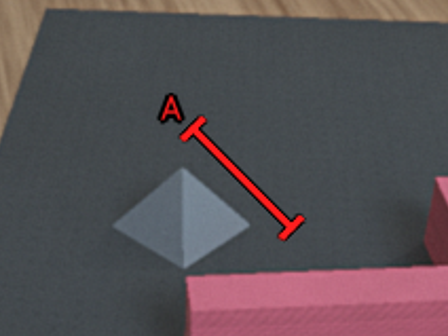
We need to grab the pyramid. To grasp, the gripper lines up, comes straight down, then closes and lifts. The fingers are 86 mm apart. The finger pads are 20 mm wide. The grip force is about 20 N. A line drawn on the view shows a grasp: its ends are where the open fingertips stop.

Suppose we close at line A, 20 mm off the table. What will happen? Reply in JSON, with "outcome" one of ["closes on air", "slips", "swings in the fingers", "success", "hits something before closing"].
{"outcome": "closes on air"}
